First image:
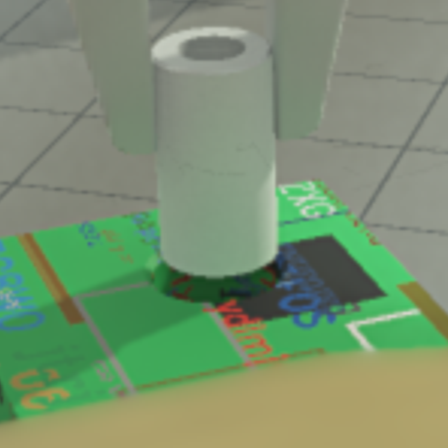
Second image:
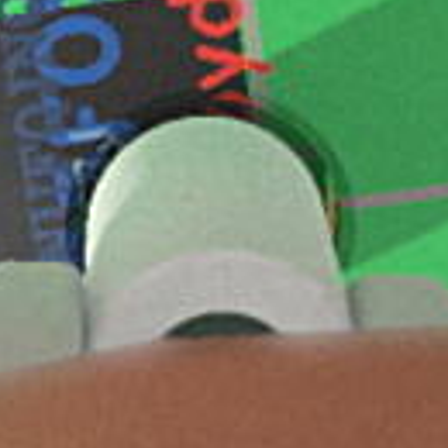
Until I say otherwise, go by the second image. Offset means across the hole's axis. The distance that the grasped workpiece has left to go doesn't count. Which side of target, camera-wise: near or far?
Near.
